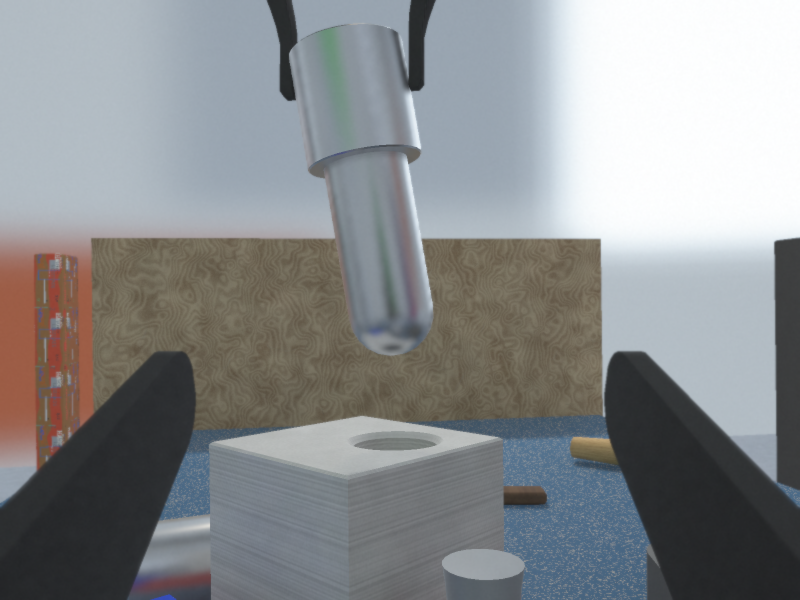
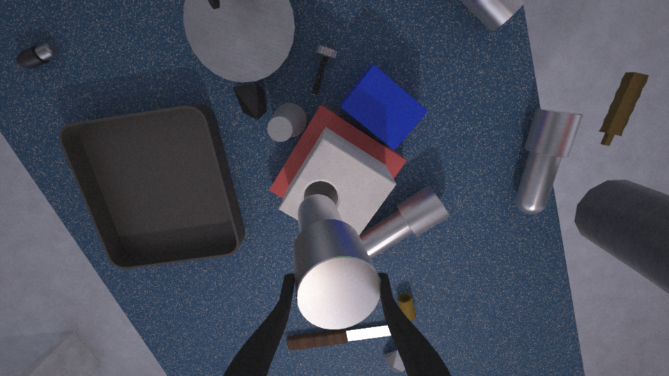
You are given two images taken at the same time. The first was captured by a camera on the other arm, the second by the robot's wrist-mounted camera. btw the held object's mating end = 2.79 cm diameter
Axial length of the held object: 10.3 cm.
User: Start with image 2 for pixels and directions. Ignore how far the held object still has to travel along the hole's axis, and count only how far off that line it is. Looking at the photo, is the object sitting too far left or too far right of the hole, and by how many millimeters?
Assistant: Too far left, 2.8 mm

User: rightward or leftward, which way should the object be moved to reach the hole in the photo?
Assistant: rightward

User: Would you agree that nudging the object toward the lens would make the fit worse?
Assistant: Yes

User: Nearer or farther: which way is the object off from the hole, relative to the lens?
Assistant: Nearer

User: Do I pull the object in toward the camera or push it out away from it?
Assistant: Push it out away from the camera, 3.5 mm.

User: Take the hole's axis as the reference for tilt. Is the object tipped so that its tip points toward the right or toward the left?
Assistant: Its tip points toward the left.
